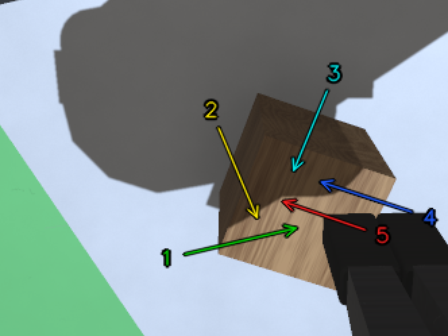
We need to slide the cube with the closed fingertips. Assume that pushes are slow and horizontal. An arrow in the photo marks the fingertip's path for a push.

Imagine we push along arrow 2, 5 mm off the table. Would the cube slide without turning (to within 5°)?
No.
